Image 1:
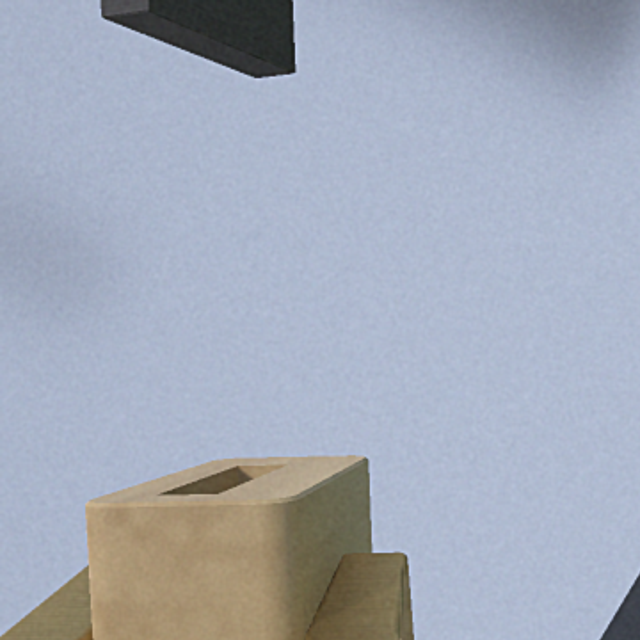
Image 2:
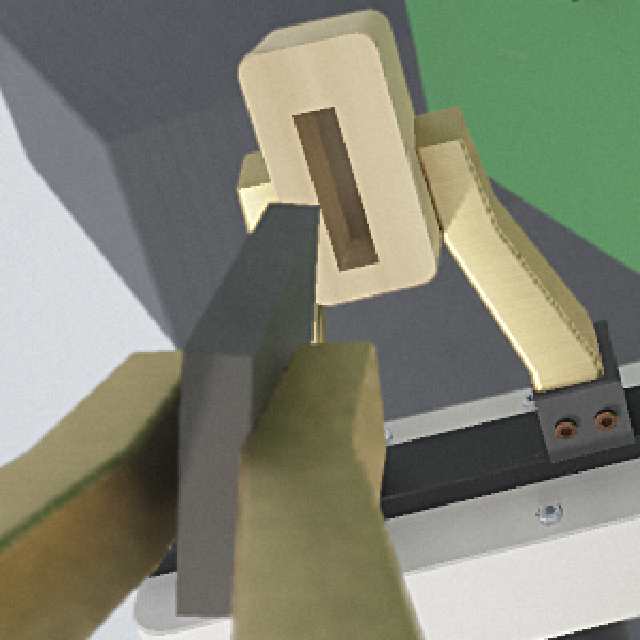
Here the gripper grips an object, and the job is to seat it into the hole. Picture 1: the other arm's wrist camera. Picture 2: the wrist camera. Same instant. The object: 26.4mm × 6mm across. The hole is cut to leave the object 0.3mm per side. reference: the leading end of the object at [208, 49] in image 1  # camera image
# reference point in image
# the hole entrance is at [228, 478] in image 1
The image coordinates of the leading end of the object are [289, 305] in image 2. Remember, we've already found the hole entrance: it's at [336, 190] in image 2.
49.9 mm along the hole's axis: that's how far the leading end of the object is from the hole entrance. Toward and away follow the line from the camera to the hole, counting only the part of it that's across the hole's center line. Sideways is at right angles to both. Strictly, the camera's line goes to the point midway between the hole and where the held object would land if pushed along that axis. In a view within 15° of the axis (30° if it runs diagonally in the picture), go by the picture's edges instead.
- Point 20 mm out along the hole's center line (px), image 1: [220, 309]
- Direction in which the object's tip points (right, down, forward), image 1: [0.02, 1.00, 0.08]
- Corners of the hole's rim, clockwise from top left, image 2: [292, 115], [334, 106], [379, 262], [339, 272]
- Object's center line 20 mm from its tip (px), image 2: [261, 374]
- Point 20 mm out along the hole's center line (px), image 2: [321, 229]
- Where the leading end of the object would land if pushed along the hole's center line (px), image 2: [336, 190]
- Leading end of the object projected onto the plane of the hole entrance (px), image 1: [228, 478]
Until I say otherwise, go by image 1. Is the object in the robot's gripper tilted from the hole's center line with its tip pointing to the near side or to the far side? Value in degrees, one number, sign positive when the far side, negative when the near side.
0.0
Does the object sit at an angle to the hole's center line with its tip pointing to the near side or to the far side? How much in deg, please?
0.0°
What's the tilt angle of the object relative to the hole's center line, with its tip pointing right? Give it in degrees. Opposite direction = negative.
0.0
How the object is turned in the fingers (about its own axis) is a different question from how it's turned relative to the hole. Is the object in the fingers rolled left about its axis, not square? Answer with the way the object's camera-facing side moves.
Yes
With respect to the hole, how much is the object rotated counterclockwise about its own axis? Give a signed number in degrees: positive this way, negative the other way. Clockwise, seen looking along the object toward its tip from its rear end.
-18.7
